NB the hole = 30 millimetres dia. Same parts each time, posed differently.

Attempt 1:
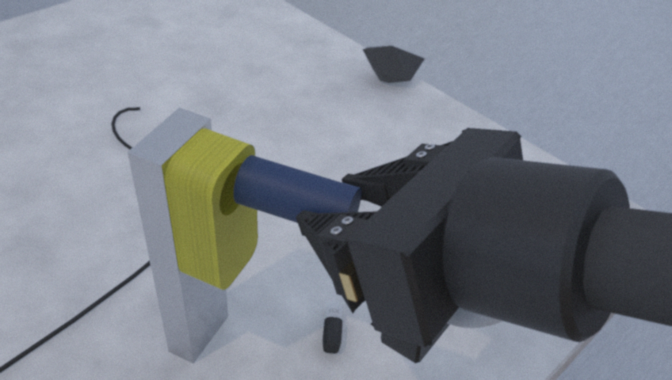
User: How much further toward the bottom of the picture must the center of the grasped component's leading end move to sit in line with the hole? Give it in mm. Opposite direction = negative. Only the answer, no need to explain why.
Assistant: 6.9

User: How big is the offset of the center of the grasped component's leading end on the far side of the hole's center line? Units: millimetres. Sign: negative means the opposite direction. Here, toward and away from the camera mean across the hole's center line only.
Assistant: 6.0

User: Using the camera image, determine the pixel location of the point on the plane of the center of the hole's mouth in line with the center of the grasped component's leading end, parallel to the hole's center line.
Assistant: (243, 178)

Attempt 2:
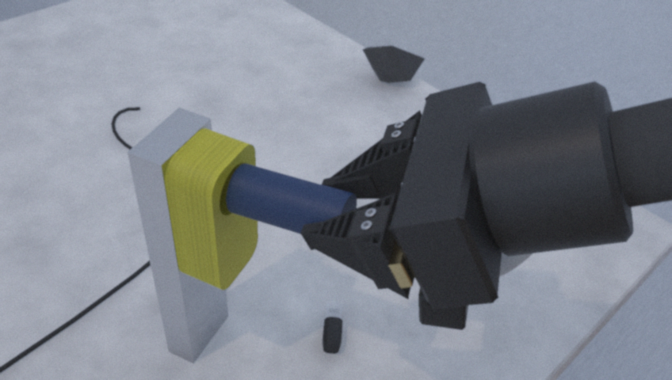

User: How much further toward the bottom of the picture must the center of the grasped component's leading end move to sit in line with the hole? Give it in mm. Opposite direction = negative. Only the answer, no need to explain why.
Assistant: 1.4

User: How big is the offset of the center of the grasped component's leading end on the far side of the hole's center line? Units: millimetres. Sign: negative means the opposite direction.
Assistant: 1.7

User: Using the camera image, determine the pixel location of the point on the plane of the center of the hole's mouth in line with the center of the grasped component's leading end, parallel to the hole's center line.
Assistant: (237, 187)

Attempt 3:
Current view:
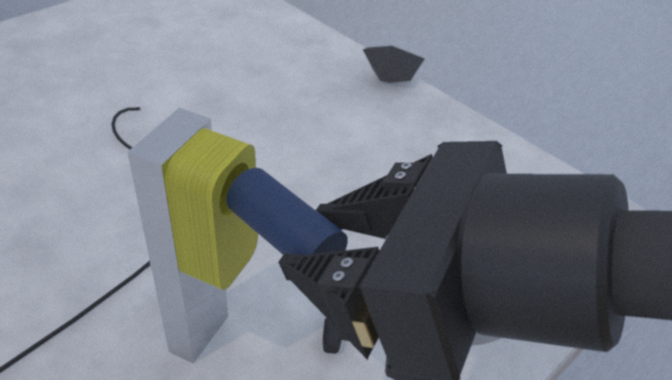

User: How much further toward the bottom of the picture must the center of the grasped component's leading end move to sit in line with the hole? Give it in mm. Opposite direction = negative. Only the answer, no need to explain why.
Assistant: 1.9

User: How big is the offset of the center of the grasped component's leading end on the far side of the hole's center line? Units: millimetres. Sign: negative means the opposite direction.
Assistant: 0.5

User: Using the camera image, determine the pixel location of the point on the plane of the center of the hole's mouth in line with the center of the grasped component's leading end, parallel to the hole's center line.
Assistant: (236, 186)

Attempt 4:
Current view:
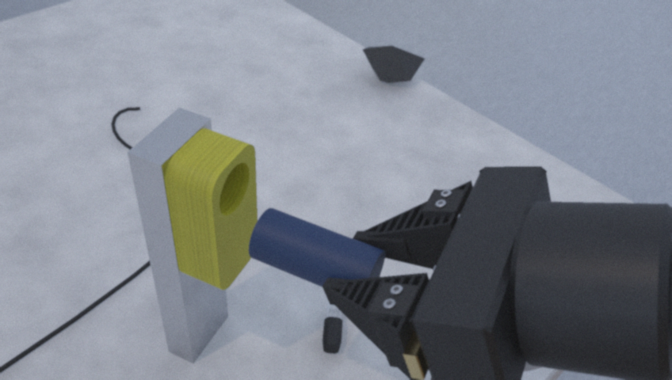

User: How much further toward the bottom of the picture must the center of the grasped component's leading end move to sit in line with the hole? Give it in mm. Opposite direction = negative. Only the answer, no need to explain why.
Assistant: -16.0

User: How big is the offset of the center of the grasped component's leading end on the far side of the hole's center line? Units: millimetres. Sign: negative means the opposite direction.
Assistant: -6.9

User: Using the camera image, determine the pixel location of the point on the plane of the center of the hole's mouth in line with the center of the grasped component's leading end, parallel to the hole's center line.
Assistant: (218, 215)

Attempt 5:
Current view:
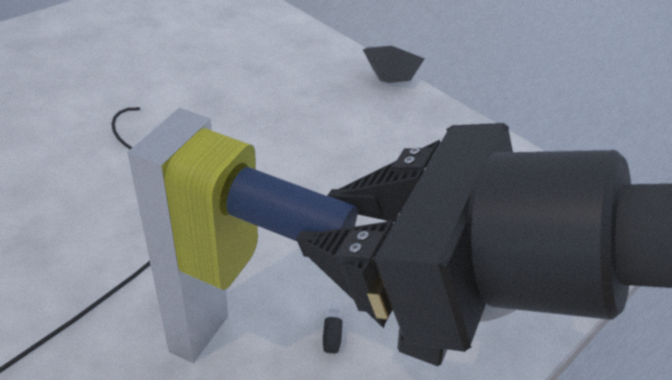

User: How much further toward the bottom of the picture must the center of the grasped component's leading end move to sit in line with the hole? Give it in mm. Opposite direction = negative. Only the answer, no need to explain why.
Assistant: 0.0

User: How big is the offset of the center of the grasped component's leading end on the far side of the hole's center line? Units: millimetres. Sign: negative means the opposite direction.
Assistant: 0.0

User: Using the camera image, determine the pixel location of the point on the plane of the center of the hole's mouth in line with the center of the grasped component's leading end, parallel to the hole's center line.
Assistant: (234, 189)

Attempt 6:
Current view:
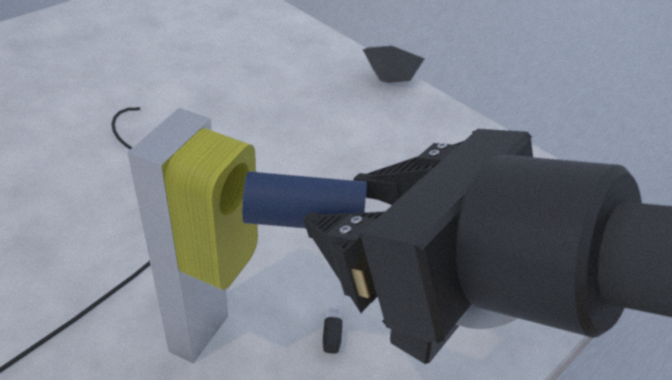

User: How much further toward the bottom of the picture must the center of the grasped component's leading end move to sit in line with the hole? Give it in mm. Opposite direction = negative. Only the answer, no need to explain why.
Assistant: -1.8

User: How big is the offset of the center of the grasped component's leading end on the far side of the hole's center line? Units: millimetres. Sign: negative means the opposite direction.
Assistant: -2.1

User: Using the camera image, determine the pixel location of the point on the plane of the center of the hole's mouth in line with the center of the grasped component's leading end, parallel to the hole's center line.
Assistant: (232, 191)

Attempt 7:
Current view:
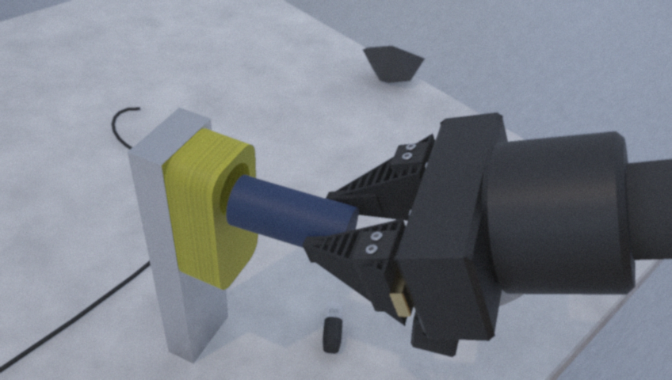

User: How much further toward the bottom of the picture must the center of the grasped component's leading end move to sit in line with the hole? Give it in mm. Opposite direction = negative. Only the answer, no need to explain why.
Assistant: -4.7

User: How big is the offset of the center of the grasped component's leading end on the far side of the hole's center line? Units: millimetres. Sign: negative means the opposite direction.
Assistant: -3.9

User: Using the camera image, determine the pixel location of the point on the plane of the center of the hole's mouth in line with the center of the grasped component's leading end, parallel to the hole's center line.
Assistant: (228, 196)

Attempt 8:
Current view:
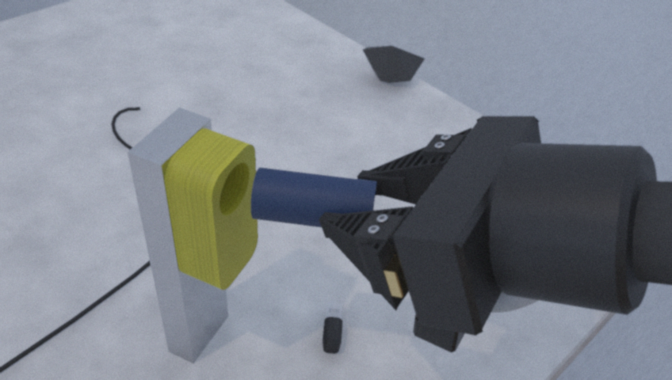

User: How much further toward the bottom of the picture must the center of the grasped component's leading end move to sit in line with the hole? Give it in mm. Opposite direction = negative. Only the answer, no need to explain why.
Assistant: 2.2

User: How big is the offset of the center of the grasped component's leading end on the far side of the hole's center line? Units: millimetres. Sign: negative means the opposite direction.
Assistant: 0.2

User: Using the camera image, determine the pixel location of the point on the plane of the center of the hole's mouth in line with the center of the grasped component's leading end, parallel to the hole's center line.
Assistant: (236, 185)
